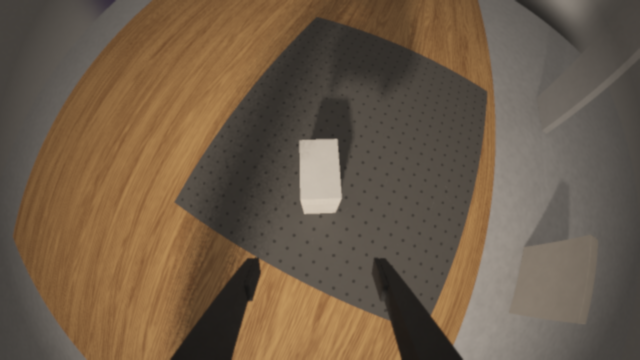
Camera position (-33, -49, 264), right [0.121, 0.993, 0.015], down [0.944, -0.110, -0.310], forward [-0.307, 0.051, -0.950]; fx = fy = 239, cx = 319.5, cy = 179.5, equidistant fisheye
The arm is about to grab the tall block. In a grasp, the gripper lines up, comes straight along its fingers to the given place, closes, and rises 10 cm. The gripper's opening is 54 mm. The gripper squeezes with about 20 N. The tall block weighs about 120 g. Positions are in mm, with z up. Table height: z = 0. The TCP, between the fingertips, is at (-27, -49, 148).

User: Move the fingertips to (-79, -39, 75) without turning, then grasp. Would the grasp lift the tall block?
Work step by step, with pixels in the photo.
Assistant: Open fingertips: (288, 197) and (354, 197)
Their height above the table: 75 mm
Way in: clear.
Between the pads: nothing. They close 5 mm short of it.
Answer: No.

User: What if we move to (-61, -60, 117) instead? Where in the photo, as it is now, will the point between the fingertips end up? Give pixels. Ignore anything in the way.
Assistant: (292, 212)

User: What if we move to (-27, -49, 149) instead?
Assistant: (316, 266)
